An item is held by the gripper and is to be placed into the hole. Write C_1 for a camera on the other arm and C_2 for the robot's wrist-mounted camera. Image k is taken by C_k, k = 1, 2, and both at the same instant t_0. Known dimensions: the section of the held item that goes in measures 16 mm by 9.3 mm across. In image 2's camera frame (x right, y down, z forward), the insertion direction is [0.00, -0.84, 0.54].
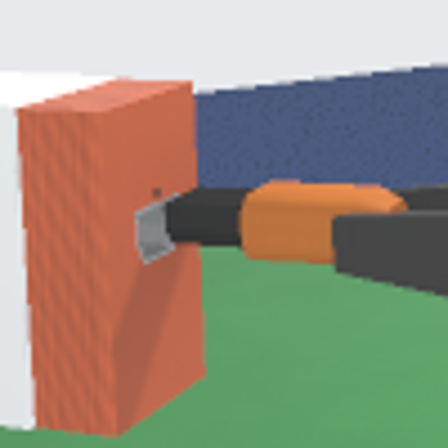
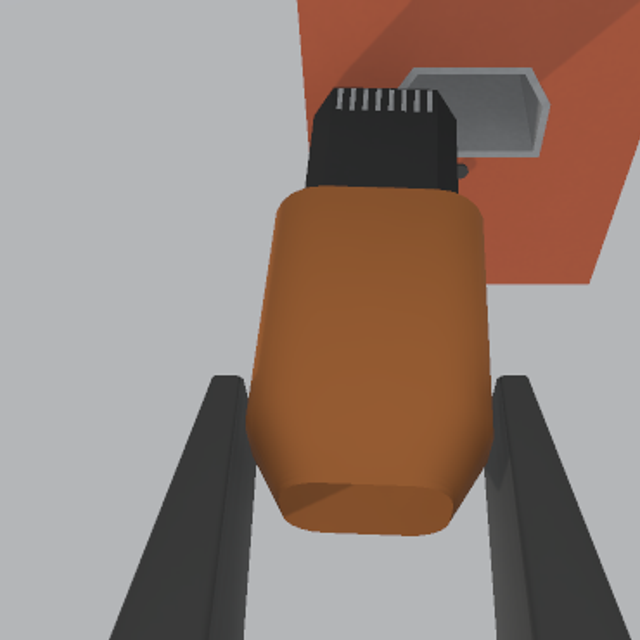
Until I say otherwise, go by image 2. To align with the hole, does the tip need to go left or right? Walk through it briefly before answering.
Tip at (384, 123), hole at (466, 114)
Gap along the axis ≈ 0.5 mm
Pushed straight in, it lands at (384, 120)
Its miss has a component of 82.1 px left
Scale that way ≈ 8.88 px/mm
Offset = 82.1 / 8.88 = 9.2 mm
Answer: Right

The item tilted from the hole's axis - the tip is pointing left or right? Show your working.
Tip at (384, 123)
30 mm back along its center line: (374, 332)
If it were straight, that would be at (388, 331)
The difference has a component of 13.8 px left
At about 10.77 px/mm, that's 13.8 / 10.77 = 1.3 mm
Its rear end leans asin(1.3 / 30) = 2° that way, so its tip points right
Answer: Right

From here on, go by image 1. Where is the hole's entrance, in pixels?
(158, 229)

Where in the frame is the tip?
(181, 215)

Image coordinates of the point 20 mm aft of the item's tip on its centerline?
(268, 220)

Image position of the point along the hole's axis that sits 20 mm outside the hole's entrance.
(245, 236)

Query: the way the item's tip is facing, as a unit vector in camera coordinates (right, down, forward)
[-0.94, -0.02, 0.33]

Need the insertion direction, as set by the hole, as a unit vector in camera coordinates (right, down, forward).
[-0.93, -0.03, 0.37]

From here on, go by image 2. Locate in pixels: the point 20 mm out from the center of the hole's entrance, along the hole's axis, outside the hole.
(480, 243)

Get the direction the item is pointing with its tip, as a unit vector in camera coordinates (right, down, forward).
[0.04, -0.85, 0.53]

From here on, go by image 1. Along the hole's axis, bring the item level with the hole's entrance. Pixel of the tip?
(179, 215)

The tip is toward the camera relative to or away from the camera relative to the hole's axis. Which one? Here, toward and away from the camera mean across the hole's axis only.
Away

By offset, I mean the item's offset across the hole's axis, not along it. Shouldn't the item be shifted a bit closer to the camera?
Yes
